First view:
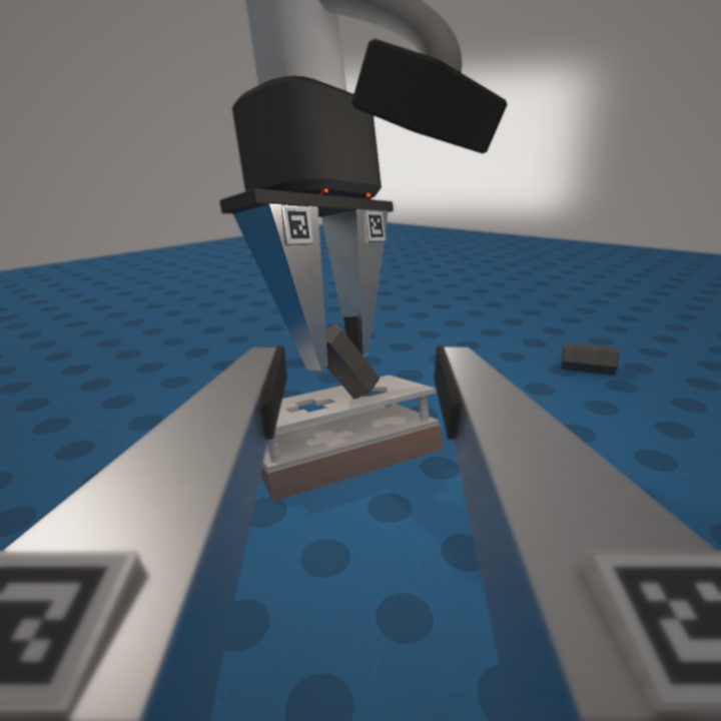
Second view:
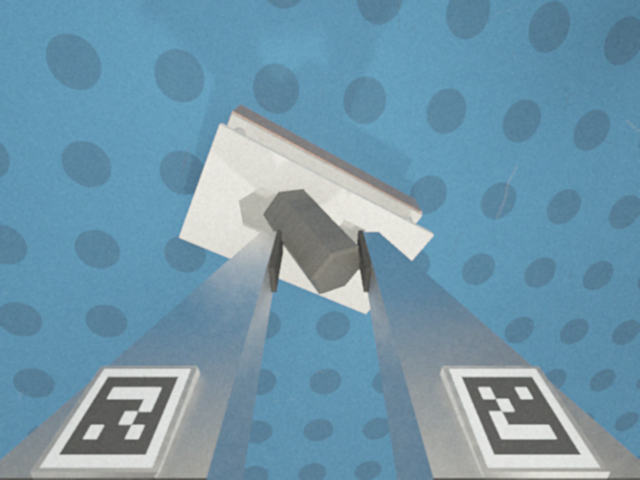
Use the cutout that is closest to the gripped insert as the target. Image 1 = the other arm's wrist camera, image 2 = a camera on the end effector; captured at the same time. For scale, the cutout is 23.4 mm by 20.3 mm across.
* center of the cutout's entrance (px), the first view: [369, 391]
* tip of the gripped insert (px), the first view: [364, 386]
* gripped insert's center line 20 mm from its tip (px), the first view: [344, 360]
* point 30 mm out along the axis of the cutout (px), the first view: [363, 340]
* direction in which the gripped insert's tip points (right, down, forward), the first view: [0.56, 0.71, 0.43]
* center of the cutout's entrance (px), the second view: [264, 212]
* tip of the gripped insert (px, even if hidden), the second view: [286, 209]
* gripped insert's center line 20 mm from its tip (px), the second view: [312, 239]
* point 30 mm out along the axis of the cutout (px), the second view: [251, 253]
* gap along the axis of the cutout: 5.9 mm
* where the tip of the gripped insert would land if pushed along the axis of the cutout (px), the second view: [287, 202]
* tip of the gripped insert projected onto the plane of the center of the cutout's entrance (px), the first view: [366, 396]

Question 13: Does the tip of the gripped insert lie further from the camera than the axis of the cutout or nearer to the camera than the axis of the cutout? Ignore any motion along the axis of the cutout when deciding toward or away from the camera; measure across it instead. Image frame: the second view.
nearer

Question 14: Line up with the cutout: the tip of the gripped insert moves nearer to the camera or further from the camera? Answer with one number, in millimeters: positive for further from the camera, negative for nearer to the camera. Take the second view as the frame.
7.4

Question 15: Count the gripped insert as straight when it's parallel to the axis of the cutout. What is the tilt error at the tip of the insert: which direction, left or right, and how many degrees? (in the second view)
Left, 34°

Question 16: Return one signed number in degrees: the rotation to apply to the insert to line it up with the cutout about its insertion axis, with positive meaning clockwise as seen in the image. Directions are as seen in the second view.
18

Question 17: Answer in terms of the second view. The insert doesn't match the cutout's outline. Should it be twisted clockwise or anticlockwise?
clockwise

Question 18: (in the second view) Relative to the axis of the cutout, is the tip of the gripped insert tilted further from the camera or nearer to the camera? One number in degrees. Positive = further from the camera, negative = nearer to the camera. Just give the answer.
-2

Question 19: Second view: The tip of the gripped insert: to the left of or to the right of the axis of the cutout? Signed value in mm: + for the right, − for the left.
8.1

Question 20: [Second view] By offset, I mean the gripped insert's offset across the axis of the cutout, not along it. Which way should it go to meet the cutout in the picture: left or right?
Left
